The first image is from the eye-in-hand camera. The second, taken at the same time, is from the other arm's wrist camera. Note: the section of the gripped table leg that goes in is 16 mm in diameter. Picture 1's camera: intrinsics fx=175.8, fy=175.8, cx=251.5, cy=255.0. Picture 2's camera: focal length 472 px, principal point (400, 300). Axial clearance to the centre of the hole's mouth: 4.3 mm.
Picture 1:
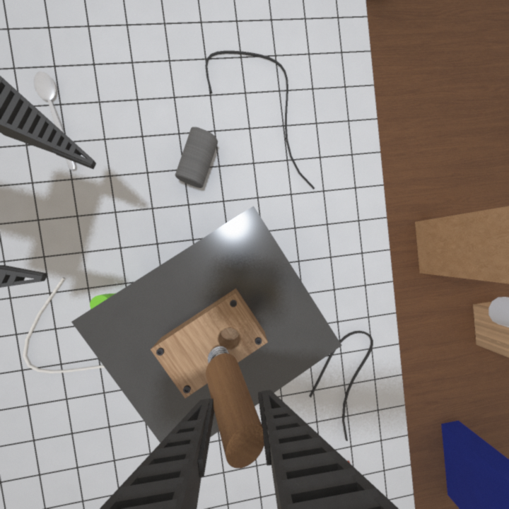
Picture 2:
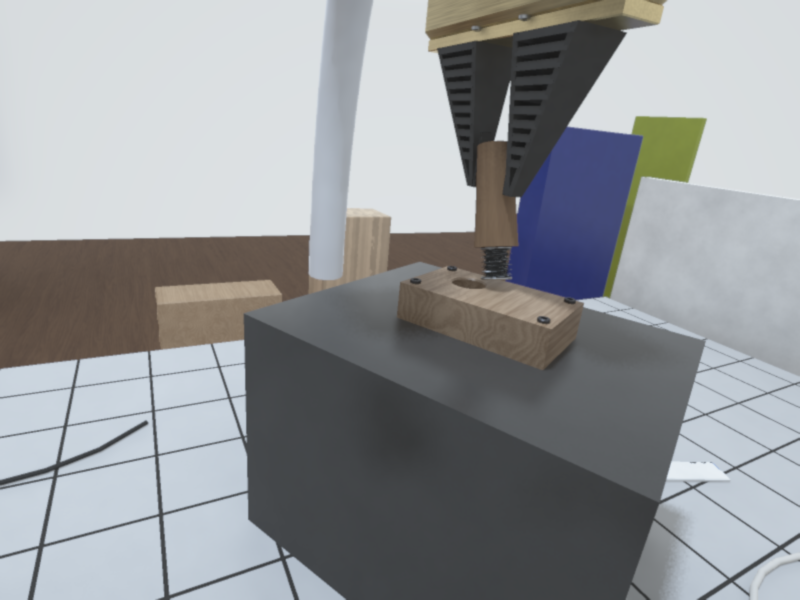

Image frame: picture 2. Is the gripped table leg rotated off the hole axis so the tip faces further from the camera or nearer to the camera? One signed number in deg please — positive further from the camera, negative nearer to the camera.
-14
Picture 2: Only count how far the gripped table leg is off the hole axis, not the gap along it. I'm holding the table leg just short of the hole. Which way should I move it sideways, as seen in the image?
Left.
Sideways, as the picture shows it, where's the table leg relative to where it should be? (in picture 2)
Too far right
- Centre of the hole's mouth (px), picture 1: (229, 339)
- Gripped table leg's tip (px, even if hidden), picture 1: (218, 356)
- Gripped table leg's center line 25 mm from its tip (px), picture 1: (225, 378)
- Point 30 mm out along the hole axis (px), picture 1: (226, 363)
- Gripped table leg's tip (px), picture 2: (496, 279)
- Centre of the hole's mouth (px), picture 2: (469, 283)
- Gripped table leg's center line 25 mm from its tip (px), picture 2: (495, 228)
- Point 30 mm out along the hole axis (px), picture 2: (477, 224)
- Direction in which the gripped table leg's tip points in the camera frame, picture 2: [0.02, 1.00, 0.08]
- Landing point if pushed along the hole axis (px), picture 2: (494, 287)
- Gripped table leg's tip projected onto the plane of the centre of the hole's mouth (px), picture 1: (218, 353)
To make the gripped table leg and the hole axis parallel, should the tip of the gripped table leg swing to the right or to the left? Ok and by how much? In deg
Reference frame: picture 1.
16° right
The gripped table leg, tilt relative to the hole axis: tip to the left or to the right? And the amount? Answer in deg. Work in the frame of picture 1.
16° left
